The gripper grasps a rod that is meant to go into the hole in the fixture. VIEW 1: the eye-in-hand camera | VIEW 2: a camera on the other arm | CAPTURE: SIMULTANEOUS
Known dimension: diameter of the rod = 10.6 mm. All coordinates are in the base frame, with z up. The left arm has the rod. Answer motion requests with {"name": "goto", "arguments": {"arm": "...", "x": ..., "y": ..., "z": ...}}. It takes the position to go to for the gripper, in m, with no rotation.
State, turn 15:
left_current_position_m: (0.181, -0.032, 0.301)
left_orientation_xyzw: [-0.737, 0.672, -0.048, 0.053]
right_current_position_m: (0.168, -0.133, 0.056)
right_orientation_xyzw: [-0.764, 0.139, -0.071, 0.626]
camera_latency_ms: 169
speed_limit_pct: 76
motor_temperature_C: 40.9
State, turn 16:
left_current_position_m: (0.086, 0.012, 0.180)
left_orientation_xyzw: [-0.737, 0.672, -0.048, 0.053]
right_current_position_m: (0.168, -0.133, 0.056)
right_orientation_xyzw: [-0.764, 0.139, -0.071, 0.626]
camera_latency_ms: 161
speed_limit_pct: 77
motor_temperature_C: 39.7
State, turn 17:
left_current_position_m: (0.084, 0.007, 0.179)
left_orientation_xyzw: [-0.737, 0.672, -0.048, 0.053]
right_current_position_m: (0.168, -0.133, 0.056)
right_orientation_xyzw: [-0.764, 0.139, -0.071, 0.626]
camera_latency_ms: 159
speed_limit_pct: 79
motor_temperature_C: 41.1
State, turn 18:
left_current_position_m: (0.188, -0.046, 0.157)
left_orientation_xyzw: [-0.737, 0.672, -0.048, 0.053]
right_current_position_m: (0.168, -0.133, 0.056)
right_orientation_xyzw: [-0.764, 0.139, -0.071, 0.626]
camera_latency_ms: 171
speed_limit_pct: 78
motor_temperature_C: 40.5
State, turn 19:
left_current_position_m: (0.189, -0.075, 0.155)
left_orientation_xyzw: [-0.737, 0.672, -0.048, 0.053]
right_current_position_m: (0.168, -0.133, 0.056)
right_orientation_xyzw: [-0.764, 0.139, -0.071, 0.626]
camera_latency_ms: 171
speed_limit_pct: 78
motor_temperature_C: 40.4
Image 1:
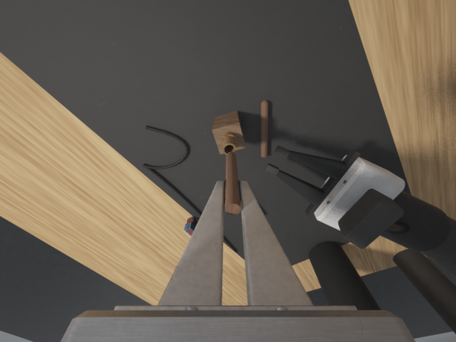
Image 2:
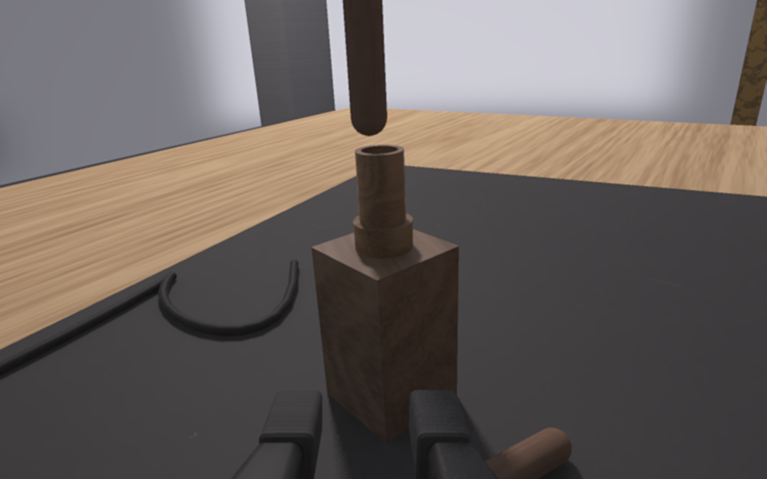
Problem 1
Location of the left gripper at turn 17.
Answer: (0.084, 0.007, 0.179)
